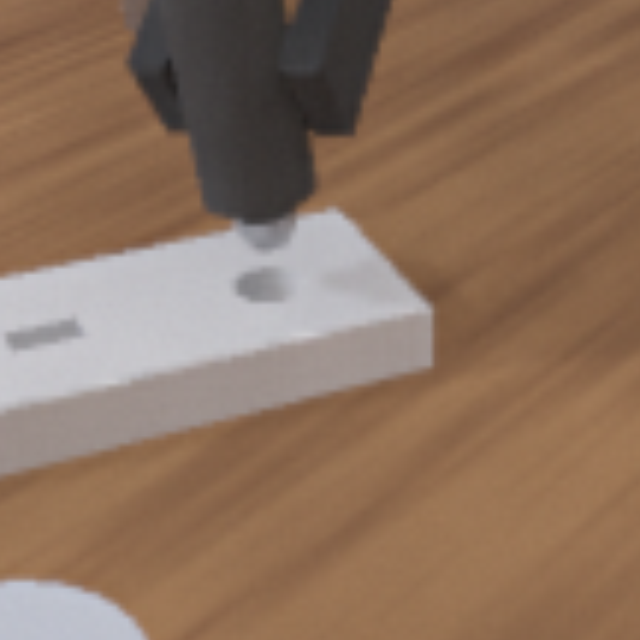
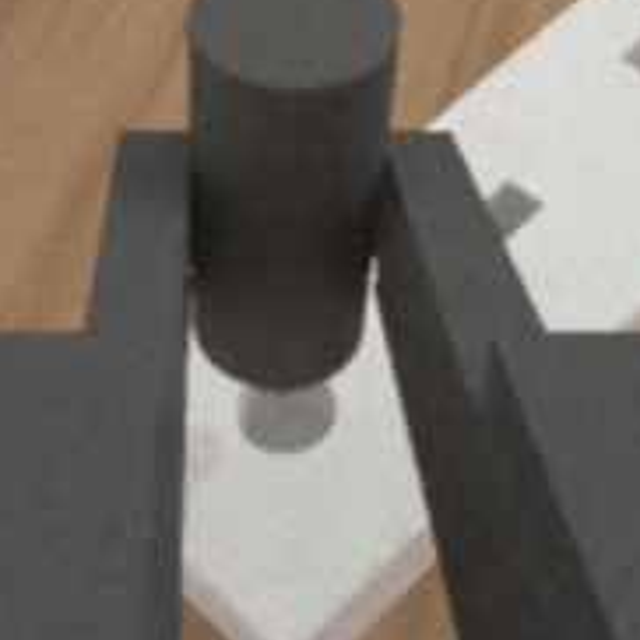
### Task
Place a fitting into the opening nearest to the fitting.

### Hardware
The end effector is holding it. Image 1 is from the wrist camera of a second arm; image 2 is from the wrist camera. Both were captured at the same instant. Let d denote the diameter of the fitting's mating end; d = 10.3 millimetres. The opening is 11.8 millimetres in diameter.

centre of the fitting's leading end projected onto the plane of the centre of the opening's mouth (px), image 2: (282, 409)

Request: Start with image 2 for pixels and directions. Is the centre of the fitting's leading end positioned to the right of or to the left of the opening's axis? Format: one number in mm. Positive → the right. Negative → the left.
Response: -0.5
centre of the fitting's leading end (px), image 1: (270, 240)
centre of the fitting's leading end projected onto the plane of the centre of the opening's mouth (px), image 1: (272, 284)
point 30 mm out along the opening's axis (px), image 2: (259, 250)

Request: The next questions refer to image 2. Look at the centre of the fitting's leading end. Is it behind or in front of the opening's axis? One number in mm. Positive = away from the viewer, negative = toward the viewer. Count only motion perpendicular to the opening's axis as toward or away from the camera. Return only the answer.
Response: 0.0

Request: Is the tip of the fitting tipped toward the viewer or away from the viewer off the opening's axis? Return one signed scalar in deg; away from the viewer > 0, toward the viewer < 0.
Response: -3

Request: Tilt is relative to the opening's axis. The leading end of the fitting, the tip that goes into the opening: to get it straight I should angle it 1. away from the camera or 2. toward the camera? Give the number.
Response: 1
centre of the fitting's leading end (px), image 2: (275, 371)
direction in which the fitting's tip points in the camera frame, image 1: [0.12, 0.87, 0.48]
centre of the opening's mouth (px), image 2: (285, 408)
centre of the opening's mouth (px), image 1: (269, 284)

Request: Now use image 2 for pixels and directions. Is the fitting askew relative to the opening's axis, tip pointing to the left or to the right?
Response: left
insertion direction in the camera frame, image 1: [-0.02, 0.89, 0.46]
